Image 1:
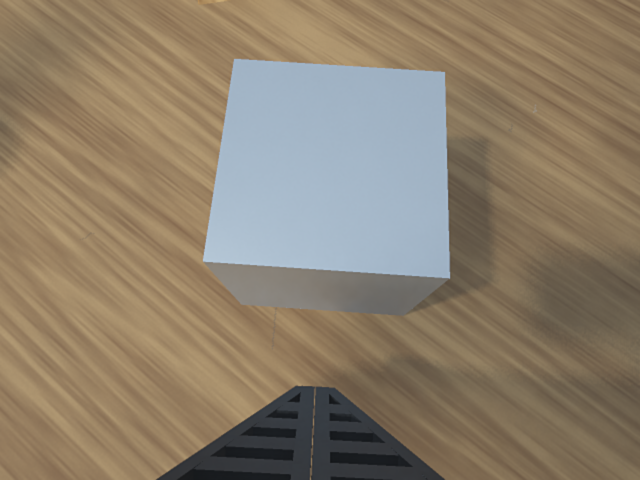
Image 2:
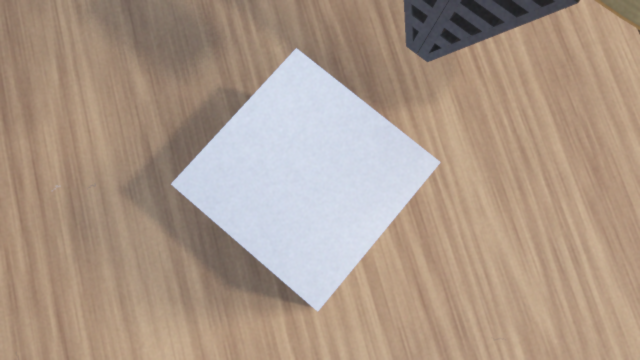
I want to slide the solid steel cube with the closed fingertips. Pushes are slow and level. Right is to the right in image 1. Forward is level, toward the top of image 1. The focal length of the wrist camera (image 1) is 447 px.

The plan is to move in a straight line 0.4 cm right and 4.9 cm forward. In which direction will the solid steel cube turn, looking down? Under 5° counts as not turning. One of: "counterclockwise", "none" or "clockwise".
none

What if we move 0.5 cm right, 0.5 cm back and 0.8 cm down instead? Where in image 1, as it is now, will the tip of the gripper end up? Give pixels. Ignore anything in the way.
(334, 435)

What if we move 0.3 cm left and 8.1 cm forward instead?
(303, 120)
